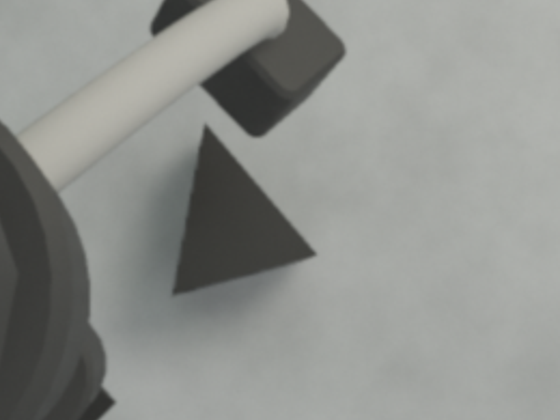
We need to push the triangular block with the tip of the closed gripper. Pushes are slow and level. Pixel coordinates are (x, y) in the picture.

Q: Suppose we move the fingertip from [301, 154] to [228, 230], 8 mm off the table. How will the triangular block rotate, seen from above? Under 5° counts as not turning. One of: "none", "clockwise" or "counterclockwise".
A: none
